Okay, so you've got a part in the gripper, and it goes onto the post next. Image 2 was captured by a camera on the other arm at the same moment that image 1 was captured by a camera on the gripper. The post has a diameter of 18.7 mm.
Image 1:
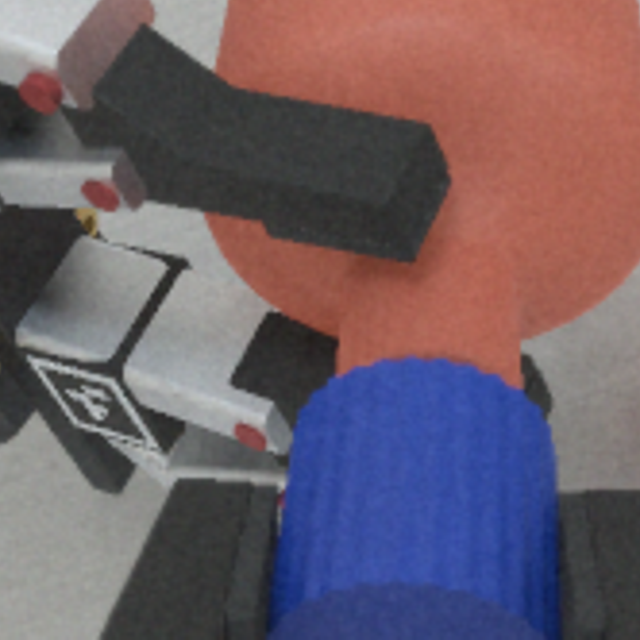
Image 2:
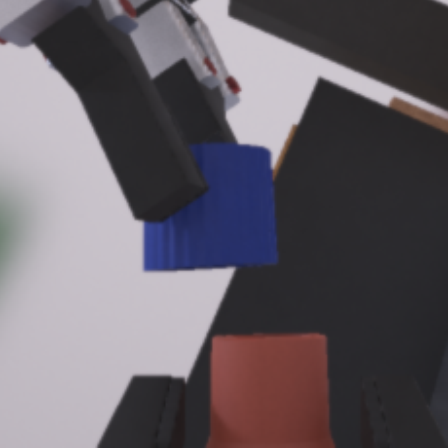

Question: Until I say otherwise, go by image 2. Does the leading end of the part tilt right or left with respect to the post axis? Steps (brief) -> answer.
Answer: Leading end at (211, 267)
10 mm back along its center line: (209, 207)
If it were straight, that would be at (212, 207)
The difference has a component of 2.7 px left
At about 5.59 px/mm, that's 2.7 / 5.59 = 0.5 mm
Its tail end leans asin(0.5 / 10) = 3° that way, so its leading end points right
Answer: Right
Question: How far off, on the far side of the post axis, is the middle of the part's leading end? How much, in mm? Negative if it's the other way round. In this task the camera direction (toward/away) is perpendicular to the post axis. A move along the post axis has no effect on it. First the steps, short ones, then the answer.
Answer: Image 2: leading end at (211, 267), post at (269, 335)
Image 1: leading end at (424, 447), post at (428, 412)
Let g be the gap along the axis, d the offset away from image 2's camera, and s the offset to the right in image 2
s ≈ -9.9 mm
In image 2 it looks 10.8 mm out along the axis: 1.0 g + 0.03 d = 10.8
In image 1 it looks -0.4 mm across the axis (right is positive): 0.93 d + 0.36 s = -0.4
Solving: g = 10.7 mm, d = 3.4 mm
Answer: 3.4
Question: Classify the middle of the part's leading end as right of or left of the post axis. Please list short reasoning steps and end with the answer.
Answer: Leading end at (211, 267), post at (269, 335)
Gap along the axis ≈ 10.8 mm
Pushed straight on, it lands at (209, 336)
Its miss has a component of 59.5 px left
Scale that way ≈ 6.03 px/mm
Offset = 59.5 / 6.03 = 9.9 mm
Answer: Left
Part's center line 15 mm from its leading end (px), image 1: (414, 618)
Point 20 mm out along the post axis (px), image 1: (426, 622)
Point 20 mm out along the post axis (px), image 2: (267, 209)
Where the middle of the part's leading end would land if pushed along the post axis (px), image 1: (425, 342)
